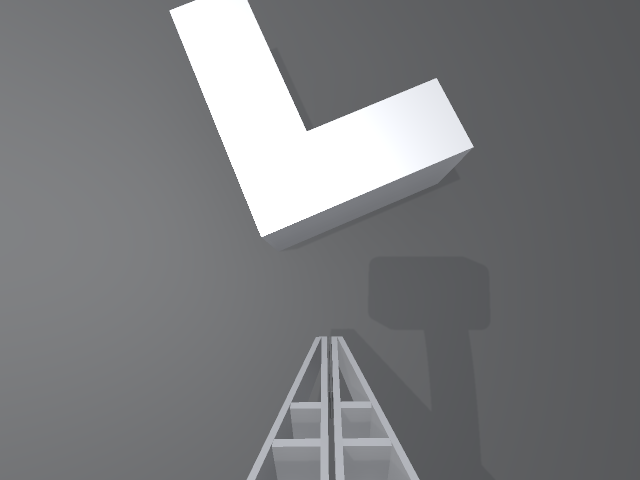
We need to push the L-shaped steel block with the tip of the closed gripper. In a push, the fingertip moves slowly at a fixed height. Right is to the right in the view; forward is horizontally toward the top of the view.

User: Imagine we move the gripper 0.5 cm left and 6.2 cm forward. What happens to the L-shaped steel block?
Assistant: It slides along with almost no turn.

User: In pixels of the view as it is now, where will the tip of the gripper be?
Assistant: (313, 165)

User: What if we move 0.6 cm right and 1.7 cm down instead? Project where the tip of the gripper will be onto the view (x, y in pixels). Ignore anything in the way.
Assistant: (344, 342)

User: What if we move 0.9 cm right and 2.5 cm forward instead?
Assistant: (355, 271)

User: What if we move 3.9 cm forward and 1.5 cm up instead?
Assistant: (329, 221)

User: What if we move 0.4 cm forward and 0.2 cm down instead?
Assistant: (329, 337)
